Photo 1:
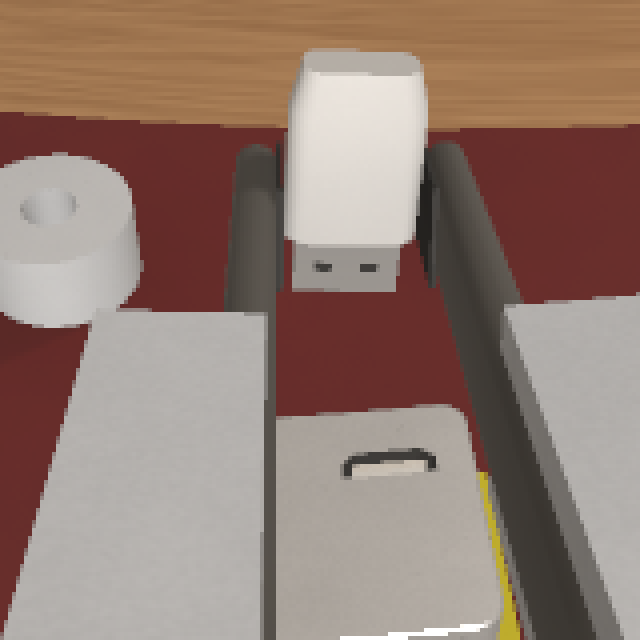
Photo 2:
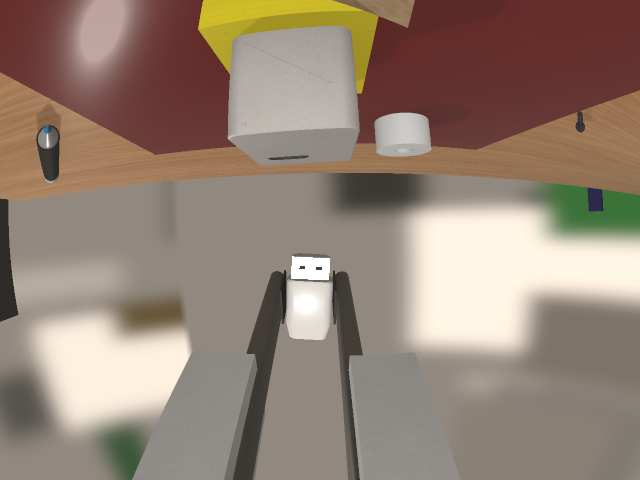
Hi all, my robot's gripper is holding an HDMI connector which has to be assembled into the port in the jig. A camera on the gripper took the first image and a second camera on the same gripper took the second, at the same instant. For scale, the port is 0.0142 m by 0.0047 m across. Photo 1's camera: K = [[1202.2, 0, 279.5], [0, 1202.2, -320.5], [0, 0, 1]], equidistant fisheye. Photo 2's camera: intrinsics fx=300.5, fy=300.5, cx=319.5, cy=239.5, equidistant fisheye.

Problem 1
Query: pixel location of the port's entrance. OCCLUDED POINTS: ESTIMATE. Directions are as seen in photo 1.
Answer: (388, 462)
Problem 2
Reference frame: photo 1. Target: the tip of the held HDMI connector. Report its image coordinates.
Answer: (342, 283)
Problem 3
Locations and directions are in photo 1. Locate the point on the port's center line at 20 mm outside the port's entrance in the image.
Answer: (391, 385)
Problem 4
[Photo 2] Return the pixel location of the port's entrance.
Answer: (288, 157)
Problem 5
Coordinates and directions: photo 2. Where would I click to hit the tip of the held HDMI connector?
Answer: (311, 255)
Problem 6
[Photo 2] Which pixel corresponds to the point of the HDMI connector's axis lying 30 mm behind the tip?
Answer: (308, 325)
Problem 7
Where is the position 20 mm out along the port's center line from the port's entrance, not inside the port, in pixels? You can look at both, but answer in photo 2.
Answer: (290, 213)
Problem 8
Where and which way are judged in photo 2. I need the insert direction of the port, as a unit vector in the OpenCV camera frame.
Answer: [-0.04, -1.00, -0.05]
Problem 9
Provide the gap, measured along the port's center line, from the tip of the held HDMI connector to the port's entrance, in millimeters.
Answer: 35 mm
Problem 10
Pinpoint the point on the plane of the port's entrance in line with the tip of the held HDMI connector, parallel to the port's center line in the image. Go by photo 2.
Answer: (307, 160)
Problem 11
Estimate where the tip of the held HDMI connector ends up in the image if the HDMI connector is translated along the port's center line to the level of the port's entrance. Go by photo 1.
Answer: (344, 432)
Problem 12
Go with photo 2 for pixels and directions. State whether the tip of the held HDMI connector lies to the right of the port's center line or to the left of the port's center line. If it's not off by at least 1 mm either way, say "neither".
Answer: Right
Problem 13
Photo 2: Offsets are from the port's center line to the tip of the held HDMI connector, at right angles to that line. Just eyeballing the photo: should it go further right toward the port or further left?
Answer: It should go further left.
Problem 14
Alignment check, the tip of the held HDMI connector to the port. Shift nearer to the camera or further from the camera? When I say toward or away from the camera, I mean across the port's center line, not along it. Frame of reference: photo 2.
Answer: Nearer
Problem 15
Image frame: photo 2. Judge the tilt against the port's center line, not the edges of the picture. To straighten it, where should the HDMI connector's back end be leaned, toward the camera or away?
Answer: It should be leaned toward the camera.
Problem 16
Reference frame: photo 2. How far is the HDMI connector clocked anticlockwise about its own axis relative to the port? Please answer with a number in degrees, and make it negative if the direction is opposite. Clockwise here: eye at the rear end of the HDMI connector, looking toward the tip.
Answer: -2
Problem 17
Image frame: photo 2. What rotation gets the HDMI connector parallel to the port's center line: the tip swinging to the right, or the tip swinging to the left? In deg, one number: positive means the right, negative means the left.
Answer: -5
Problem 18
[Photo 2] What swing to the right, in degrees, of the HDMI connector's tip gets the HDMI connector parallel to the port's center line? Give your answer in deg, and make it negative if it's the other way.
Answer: -5
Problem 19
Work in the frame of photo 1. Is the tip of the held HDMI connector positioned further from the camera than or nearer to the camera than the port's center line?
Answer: Further
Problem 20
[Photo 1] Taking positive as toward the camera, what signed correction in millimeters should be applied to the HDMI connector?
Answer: +6 mm
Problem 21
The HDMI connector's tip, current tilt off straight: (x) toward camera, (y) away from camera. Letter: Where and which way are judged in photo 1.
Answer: x
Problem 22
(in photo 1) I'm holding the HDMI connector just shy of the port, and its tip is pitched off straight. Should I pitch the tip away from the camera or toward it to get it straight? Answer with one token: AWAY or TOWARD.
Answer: AWAY
